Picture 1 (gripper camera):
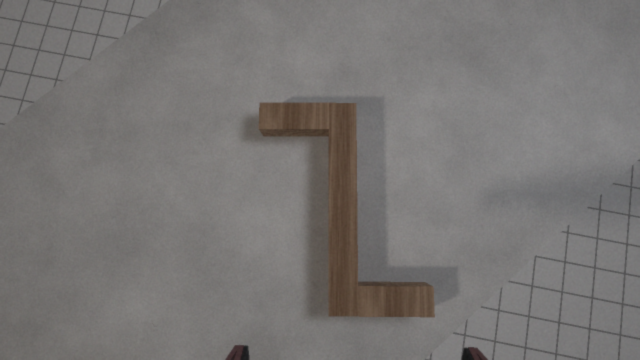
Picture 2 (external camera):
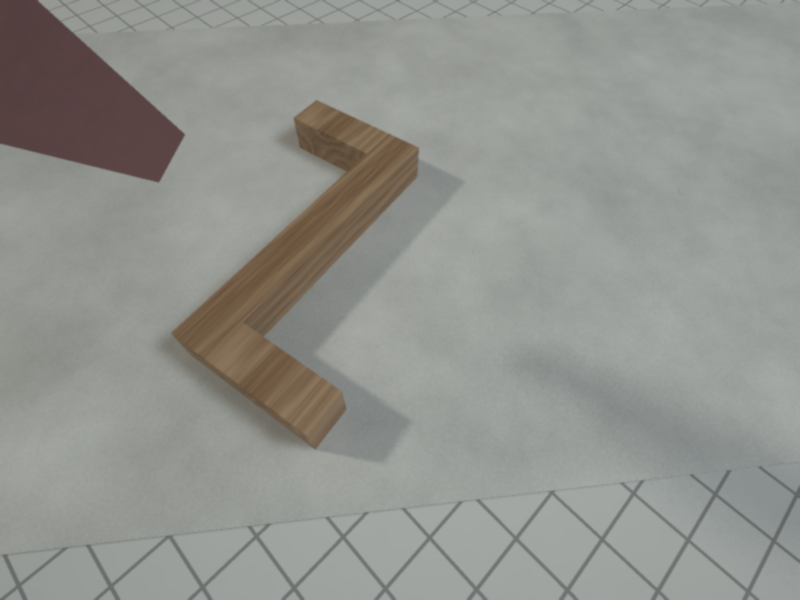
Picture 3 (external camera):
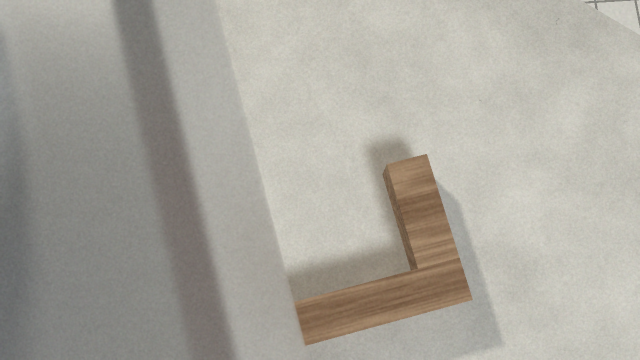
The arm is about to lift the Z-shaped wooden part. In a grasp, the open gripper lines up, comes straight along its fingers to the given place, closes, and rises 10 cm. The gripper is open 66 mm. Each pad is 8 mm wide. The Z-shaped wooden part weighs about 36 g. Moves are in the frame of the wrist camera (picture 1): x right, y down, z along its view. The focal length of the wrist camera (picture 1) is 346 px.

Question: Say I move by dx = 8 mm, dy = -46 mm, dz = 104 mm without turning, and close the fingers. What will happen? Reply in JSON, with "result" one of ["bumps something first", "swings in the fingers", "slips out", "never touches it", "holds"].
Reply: {"result": "holds"}

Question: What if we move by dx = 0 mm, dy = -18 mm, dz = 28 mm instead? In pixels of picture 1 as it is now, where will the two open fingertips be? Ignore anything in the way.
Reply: (263, 274) and (432, 275)

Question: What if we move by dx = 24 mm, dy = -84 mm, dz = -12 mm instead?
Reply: (326, 75) and (565, 75)

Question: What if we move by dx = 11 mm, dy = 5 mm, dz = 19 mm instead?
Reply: (289, 342) and (470, 344)

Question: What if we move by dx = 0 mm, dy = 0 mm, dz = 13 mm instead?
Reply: (256, 336) and (446, 338)
